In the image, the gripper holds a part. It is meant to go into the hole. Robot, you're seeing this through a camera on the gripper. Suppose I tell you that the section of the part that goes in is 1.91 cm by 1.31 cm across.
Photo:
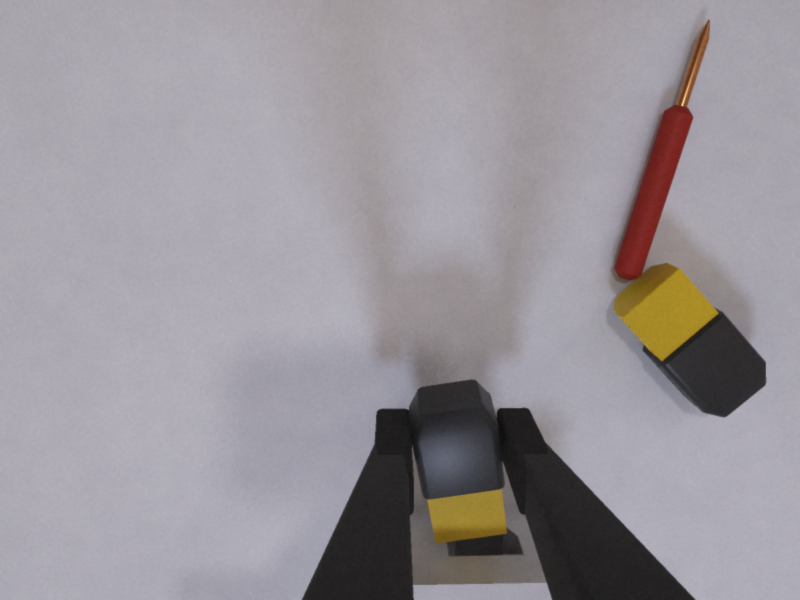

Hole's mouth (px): (482, 539)
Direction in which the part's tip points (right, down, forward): [0.16, 0.87, 0.46]
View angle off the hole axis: 56.5°
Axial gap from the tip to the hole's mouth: 6 mm
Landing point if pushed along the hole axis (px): (468, 540)

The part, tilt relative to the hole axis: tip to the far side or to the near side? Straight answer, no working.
Far side

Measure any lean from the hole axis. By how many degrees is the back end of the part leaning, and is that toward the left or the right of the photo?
7.2°, toward the left.

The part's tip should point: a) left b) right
a

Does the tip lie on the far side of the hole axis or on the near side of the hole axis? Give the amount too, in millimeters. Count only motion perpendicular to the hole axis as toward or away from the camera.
1 mm to the near side

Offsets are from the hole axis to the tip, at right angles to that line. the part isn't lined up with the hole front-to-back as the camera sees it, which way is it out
forward, toward the camera
